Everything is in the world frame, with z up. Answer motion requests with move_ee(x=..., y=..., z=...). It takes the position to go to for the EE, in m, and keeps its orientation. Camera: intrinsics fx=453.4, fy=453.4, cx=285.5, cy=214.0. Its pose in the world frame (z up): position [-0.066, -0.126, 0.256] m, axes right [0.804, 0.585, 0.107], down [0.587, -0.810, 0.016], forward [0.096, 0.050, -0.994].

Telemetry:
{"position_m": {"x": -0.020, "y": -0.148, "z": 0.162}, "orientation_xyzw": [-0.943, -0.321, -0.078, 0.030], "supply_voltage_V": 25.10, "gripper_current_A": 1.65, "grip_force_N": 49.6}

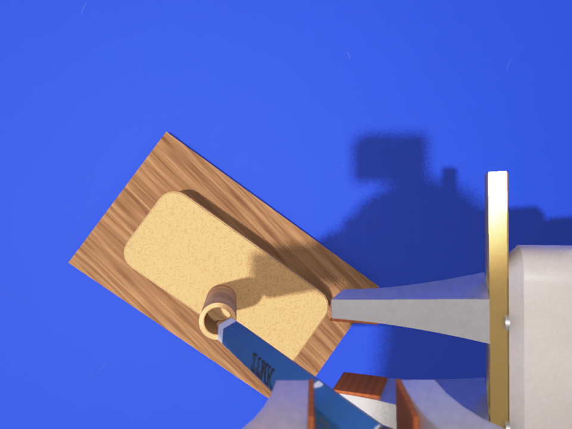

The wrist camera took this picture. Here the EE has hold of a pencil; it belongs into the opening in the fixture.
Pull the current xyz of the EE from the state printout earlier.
{"x": -0.020, "y": -0.148, "z": 0.162}
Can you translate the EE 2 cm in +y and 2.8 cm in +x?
move_ee(x=0.008, y=-0.128, z=0.162)
